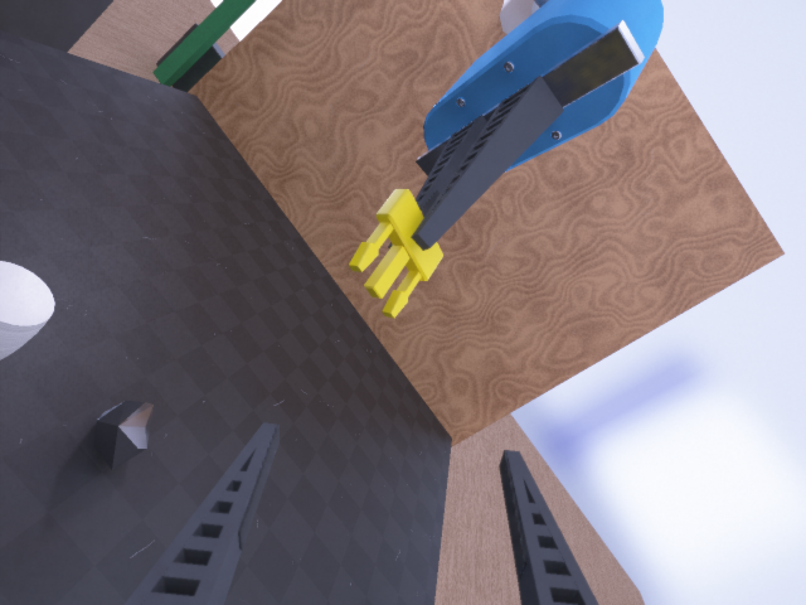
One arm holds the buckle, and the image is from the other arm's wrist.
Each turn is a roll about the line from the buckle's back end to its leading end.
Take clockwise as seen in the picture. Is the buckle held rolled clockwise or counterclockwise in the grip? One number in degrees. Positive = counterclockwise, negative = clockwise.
-23
